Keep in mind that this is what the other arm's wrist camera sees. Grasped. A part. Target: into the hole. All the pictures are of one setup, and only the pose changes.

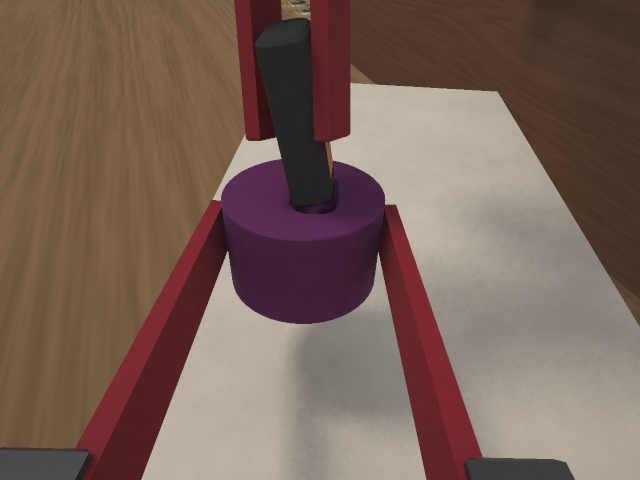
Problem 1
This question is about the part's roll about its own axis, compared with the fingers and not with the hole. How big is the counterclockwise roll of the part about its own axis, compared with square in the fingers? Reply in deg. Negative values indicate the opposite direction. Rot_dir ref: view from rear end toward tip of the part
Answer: 15
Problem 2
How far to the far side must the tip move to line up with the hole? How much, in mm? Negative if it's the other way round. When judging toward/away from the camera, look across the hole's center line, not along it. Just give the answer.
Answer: 0.3
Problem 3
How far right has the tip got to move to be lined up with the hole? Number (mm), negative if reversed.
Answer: 0.3

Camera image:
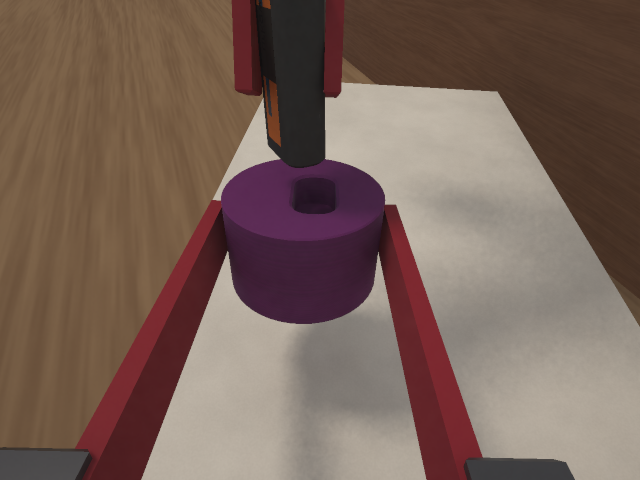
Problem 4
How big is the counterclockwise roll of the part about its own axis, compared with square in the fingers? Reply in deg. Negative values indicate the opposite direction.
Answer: 26
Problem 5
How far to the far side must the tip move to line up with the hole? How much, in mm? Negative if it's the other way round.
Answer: -1.7
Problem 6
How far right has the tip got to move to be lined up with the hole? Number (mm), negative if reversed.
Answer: 5.8

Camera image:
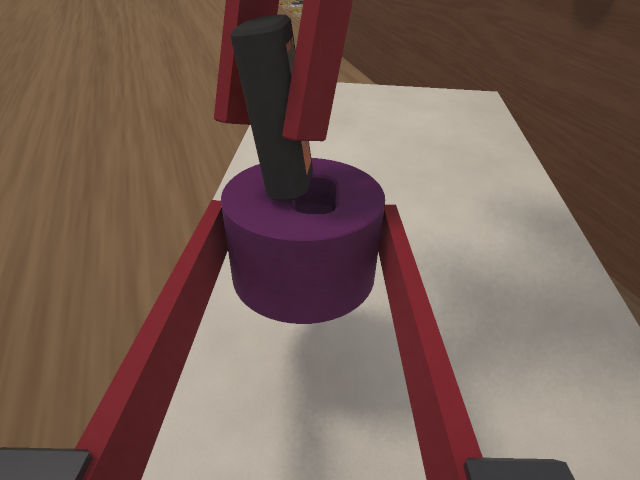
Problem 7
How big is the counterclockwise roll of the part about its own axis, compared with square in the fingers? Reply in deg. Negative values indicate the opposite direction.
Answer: 23
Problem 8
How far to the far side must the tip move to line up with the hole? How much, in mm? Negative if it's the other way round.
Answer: -0.7
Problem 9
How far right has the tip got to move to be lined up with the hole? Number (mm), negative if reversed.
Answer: 7.3

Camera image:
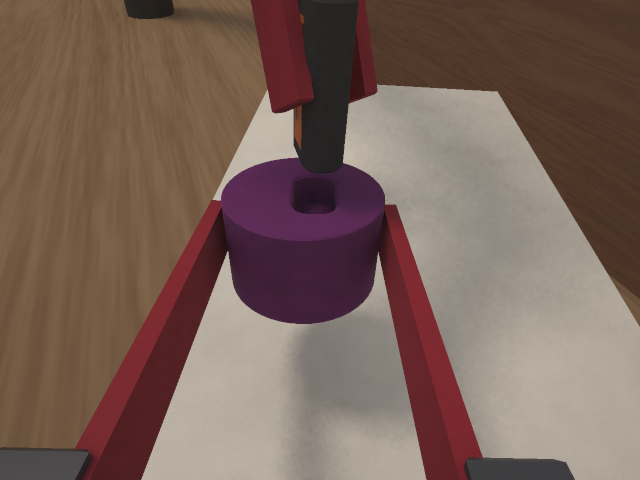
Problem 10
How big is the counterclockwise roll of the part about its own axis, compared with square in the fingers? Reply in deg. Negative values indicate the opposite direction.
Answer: -17
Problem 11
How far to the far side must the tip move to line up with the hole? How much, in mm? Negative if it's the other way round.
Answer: -6.3
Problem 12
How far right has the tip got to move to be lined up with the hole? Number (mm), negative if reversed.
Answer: -0.6

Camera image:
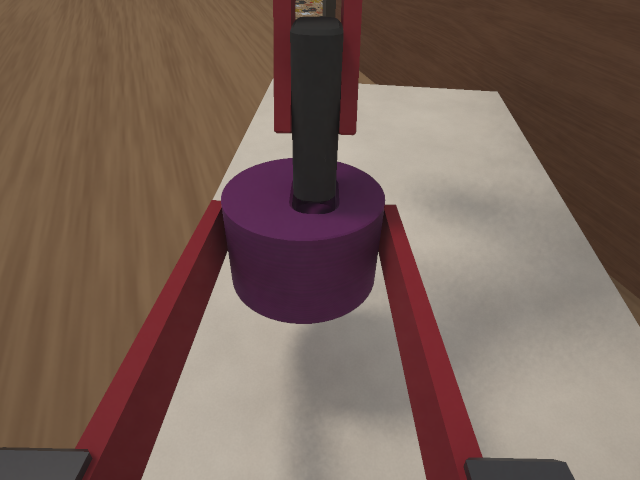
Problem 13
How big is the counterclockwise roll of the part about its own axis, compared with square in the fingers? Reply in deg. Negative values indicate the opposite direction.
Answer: 0
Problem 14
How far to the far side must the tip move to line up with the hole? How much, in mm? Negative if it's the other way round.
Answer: 0.0
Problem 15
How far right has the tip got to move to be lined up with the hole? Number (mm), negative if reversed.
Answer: 0.0

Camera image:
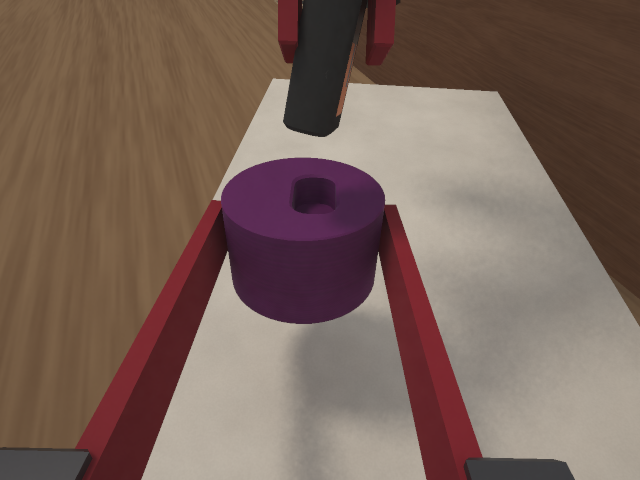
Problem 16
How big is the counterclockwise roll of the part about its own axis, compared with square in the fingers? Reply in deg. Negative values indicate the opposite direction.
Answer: -11
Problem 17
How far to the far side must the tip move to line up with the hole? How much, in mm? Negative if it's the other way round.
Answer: 7.2
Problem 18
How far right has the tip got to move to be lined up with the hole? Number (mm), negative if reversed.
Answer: 1.1

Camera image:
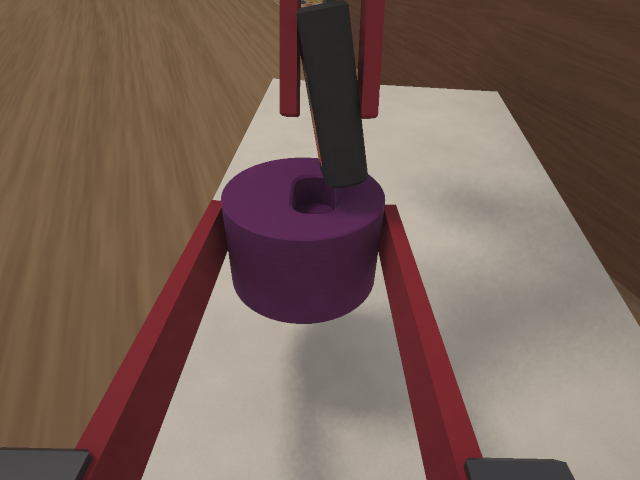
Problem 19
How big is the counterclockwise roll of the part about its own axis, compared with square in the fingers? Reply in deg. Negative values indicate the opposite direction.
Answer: 7
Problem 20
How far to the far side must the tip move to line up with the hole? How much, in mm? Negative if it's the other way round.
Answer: 0.5
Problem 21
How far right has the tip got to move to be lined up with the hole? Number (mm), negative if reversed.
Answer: -8.7

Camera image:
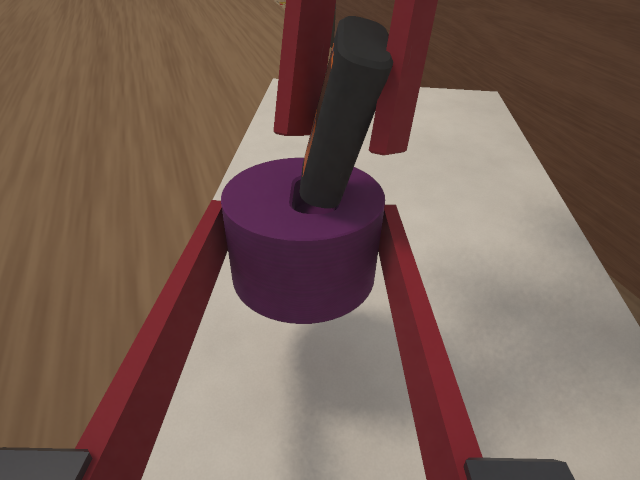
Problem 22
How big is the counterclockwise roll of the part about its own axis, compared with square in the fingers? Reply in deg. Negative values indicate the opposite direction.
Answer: 27
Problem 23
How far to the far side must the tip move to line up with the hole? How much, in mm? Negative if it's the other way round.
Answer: 1.0
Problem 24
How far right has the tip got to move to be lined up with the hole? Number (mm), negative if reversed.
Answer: -1.8
